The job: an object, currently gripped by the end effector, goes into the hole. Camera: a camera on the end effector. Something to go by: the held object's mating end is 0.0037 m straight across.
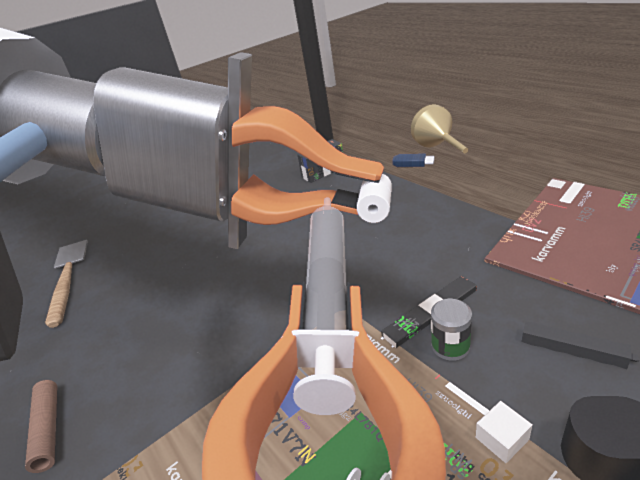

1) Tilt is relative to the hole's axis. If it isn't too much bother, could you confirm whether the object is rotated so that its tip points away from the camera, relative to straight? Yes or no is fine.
No
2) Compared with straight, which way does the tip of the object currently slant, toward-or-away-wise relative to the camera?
Toward the camera
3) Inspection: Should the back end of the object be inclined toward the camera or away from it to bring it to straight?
The back end should be inclined 4° toward the camera.
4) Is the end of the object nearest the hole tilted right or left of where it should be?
left
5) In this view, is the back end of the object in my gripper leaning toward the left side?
No
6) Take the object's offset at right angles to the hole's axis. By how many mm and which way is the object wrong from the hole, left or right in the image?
20.2 mm left
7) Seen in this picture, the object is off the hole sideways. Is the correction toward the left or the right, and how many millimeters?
Toward the right, 20.2 mm
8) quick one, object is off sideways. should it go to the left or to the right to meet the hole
to the right
